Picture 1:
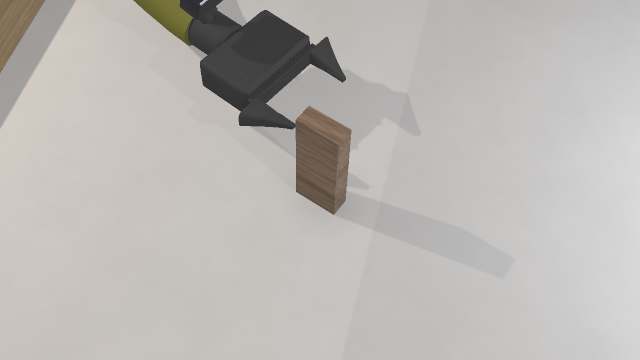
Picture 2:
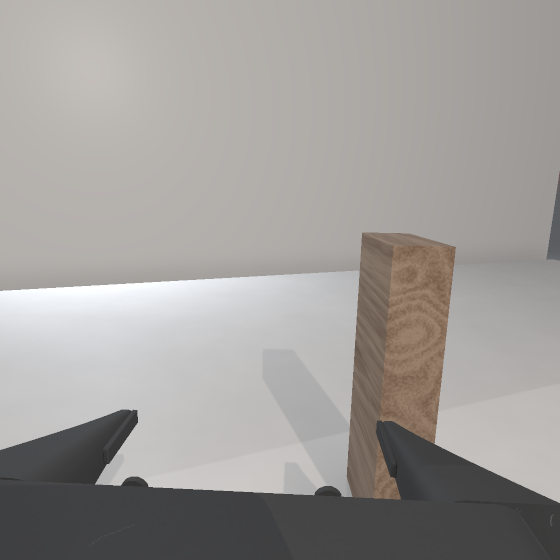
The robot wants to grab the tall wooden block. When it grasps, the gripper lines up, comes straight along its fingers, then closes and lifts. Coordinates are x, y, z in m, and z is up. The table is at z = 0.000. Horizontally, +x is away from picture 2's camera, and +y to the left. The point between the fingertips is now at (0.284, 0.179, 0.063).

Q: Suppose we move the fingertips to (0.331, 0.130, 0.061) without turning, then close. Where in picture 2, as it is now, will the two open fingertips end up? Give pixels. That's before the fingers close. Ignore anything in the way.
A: (297, 365) and (473, 372)

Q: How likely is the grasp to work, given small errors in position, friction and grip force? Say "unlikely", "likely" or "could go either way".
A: likely
